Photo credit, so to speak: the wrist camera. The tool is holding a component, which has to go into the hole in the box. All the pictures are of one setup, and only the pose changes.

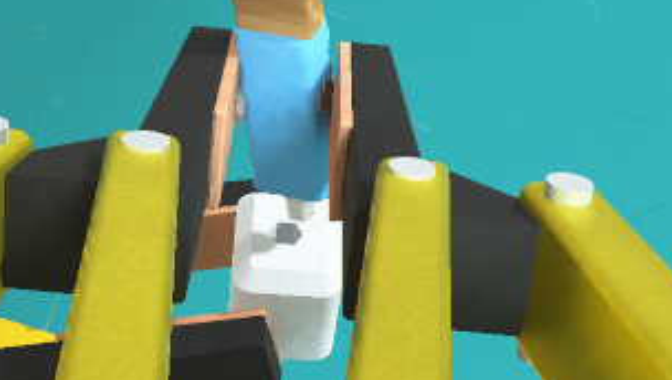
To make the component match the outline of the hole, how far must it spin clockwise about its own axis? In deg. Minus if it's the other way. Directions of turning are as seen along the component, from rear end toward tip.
-20

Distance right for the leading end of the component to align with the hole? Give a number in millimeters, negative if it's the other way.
-2

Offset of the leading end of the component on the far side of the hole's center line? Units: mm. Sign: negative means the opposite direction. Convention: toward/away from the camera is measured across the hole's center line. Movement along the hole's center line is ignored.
-1

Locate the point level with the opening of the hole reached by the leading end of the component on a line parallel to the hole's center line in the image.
(297, 241)

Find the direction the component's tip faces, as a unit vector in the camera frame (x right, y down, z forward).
[0.06, 0.74, 0.67]

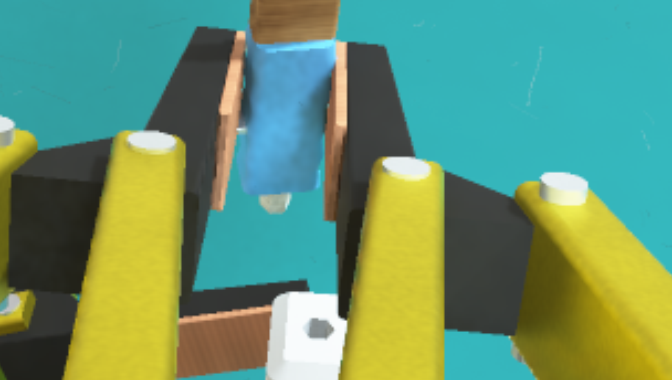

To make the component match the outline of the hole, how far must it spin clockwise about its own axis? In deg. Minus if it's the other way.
14

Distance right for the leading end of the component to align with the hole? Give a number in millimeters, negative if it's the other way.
7

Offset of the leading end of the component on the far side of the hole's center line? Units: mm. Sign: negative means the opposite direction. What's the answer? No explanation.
1

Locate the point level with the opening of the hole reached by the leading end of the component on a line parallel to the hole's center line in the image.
(267, 322)

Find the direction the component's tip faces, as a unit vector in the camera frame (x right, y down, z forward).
[-0.10, 0.69, 0.72]

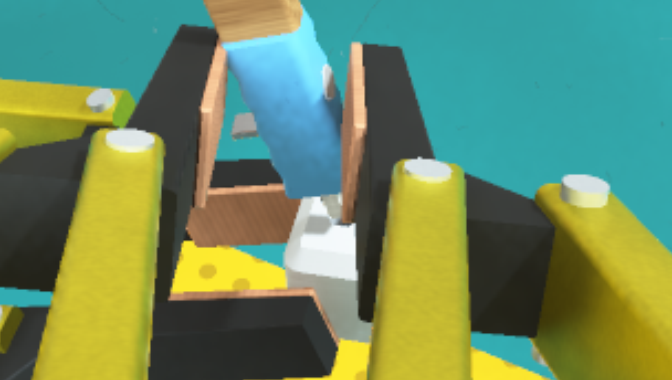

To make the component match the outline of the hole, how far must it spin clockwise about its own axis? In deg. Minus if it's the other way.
6

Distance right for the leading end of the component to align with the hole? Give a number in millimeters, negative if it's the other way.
0

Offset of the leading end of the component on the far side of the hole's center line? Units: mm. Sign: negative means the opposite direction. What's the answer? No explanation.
-2

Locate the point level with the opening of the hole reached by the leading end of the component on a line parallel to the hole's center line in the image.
(341, 225)

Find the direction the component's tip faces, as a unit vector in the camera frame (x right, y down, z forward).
[0.29, 0.72, 0.63]

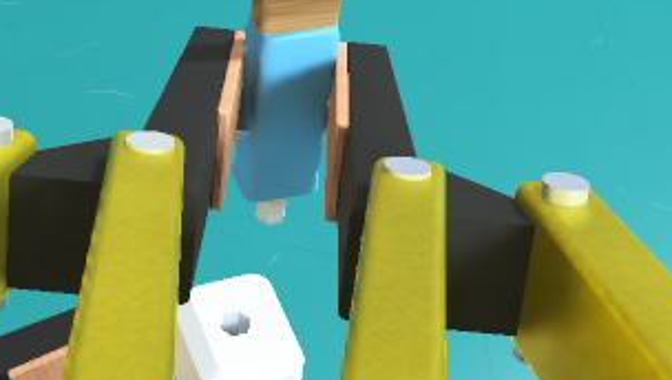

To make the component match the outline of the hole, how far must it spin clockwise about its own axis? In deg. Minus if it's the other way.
-1

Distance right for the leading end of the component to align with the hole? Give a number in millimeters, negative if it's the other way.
-3

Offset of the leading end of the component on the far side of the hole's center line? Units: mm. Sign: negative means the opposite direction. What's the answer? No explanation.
4

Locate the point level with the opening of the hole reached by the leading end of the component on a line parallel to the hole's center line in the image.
(260, 304)

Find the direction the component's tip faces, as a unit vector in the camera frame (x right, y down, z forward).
[-0.12, 0.77, 0.63]

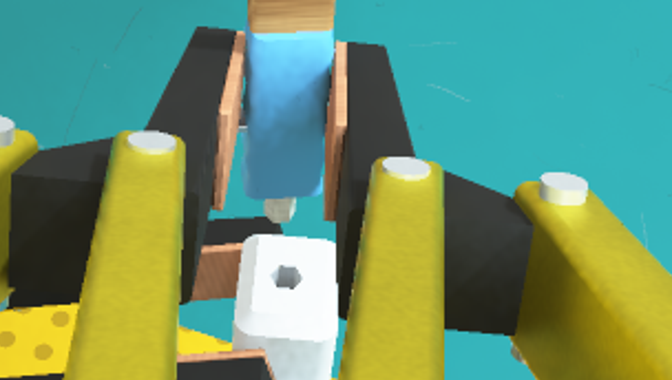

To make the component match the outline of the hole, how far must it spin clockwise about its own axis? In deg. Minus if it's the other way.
11

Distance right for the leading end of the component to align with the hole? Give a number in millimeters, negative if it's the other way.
2

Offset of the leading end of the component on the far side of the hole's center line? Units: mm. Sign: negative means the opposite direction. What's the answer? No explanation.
-4

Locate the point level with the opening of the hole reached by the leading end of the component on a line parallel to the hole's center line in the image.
(271, 298)

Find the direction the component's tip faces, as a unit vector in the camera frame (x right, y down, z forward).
[-0.07, 0.76, 0.65]

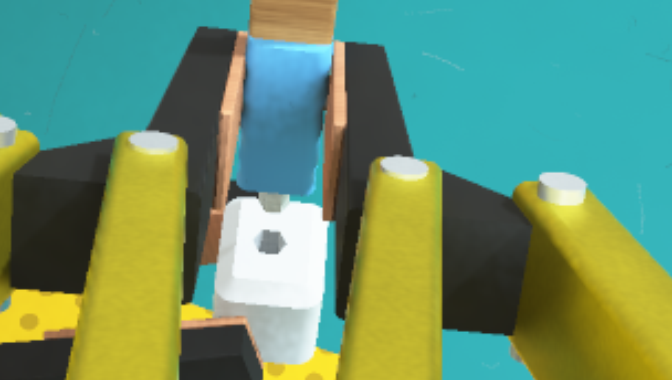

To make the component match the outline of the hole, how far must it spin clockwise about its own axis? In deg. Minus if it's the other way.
0

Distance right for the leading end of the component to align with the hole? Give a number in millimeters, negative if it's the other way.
0

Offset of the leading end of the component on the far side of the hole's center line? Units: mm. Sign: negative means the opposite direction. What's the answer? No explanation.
0

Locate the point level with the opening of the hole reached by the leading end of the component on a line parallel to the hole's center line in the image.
(269, 242)

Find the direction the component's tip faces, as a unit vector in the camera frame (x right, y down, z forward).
[-0.10, 0.69, 0.72]
